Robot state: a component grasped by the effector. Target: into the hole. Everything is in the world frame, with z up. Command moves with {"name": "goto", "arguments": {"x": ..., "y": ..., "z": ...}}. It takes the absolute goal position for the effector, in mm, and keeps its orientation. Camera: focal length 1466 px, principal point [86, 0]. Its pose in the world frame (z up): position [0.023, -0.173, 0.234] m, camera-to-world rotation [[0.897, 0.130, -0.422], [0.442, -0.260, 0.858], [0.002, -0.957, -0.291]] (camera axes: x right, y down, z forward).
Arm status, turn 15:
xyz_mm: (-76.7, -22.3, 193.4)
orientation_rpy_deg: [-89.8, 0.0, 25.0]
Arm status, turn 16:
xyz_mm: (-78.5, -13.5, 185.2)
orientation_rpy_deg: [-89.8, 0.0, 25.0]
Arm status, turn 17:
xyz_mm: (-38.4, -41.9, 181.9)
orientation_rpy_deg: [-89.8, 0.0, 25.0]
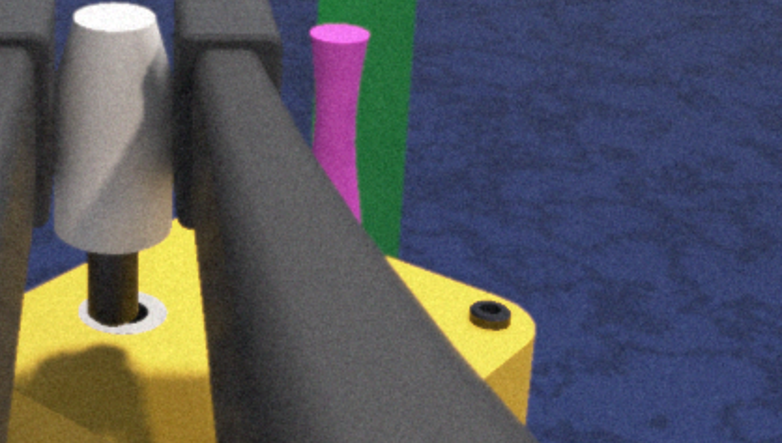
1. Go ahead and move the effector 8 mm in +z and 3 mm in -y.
{"name": "goto", "arguments": {"x": -38.4, "y": -44.9, "z": 189.9}}
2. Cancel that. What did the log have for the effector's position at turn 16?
(-78.5, -13.5, 185.2)
